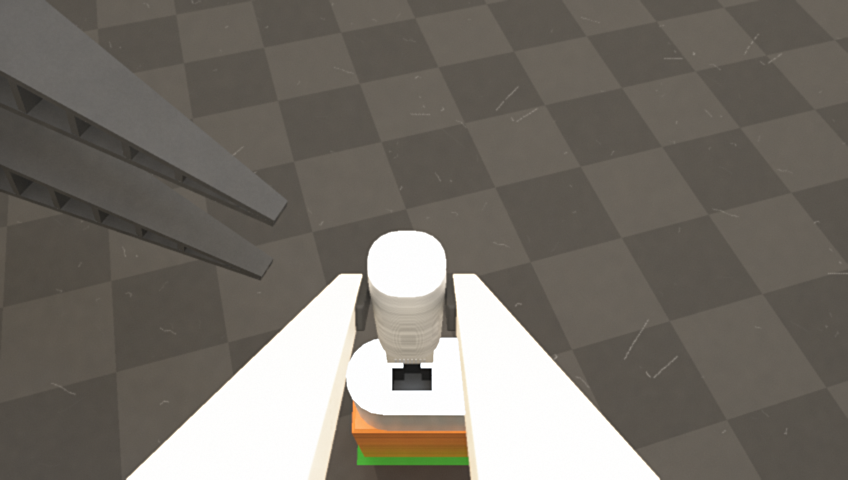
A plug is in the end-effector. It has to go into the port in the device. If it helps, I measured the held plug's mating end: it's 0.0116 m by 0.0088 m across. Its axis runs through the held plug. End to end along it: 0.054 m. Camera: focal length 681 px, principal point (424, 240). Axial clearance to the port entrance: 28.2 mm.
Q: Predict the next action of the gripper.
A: It's lined up and straight, so slide it straight in.
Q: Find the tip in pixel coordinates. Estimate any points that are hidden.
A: (410, 350)
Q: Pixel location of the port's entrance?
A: (412, 379)
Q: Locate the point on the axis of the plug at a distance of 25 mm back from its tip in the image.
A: (408, 317)
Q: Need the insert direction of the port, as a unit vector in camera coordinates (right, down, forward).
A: [0.00, 0.44, 0.90]
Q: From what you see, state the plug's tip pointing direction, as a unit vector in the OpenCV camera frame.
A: [-0.01, 0.44, 0.90]
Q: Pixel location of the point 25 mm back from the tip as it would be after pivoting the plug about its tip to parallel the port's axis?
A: (408, 317)
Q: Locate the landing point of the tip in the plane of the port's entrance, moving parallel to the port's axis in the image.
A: (412, 379)
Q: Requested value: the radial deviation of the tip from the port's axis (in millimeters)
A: 0.0
